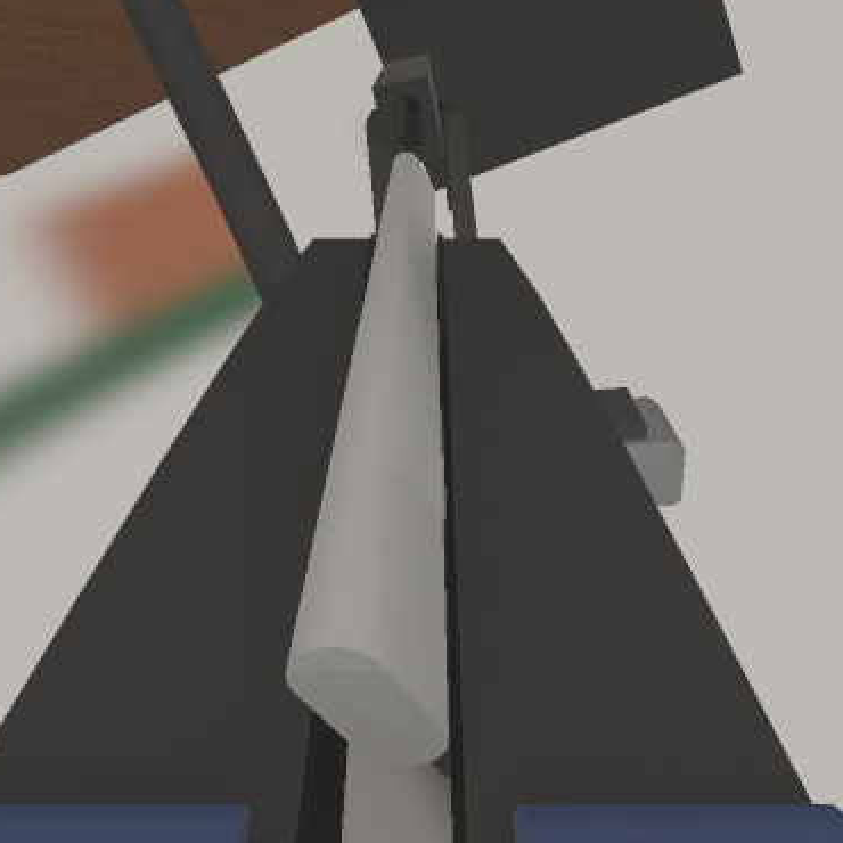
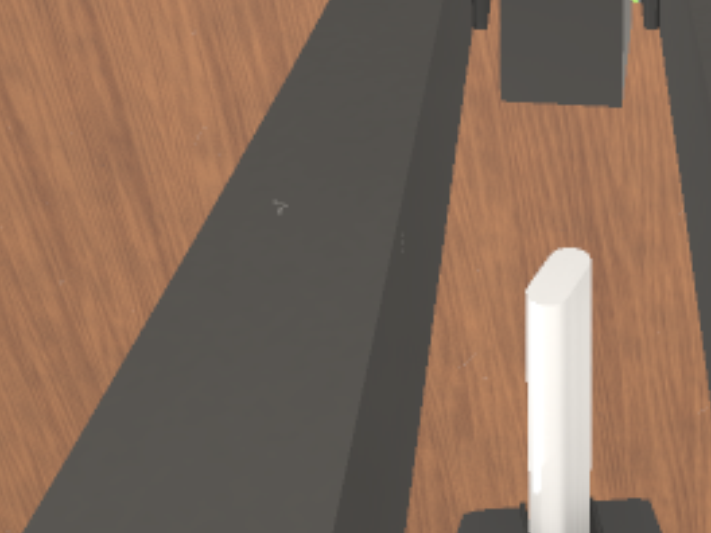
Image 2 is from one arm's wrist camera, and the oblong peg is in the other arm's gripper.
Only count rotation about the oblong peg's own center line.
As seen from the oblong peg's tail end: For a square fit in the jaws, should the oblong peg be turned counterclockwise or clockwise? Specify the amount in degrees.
29° clockwise
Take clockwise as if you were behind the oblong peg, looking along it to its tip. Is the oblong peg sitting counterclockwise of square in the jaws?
yes
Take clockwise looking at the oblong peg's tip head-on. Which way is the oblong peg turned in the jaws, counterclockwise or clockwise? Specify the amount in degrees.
29° clockwise
